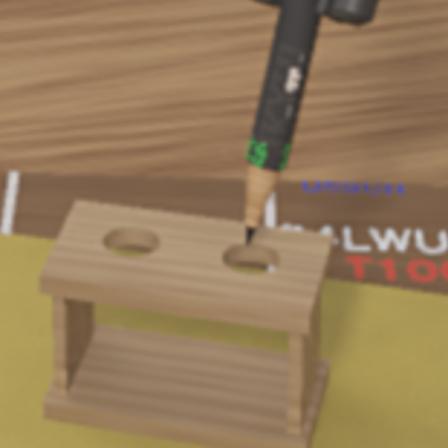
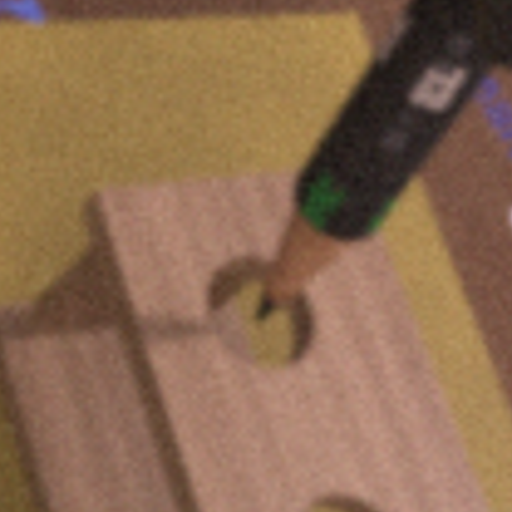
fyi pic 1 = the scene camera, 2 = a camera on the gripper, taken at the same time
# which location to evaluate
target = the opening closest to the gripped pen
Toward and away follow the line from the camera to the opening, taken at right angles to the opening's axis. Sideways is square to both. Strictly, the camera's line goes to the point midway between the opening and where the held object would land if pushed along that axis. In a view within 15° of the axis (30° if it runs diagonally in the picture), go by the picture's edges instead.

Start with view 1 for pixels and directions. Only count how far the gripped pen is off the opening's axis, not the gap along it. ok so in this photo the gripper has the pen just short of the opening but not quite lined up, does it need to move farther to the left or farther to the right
farther to the right

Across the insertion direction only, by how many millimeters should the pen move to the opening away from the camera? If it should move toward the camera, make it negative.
-2 mm

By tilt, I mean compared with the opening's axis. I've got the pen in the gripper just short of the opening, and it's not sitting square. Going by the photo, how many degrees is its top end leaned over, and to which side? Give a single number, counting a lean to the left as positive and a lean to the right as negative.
-10°

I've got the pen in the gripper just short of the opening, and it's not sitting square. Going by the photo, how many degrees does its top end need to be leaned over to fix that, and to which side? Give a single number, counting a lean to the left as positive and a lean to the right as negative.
10°

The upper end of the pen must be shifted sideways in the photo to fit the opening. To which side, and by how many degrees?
Left, 10°
